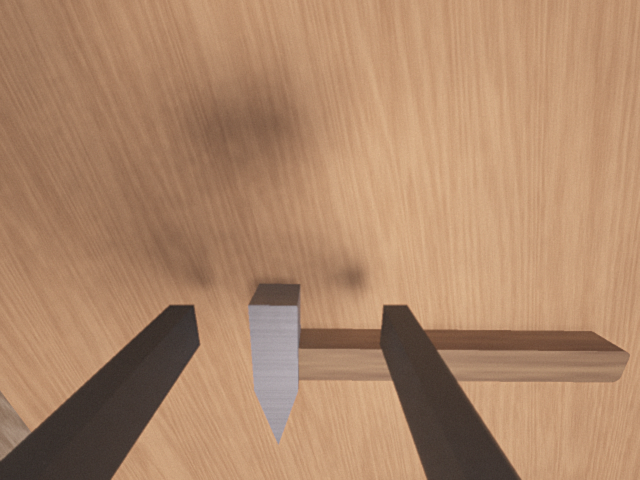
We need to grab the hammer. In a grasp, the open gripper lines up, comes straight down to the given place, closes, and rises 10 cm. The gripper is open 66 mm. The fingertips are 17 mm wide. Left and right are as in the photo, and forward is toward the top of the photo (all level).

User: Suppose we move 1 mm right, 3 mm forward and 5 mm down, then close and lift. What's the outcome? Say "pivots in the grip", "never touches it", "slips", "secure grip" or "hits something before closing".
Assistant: never touches it

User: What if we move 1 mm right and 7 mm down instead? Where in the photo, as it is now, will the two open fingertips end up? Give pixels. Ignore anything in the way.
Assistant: (210, 311) and (378, 311)

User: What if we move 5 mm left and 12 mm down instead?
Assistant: (200, 304) and (361, 304)
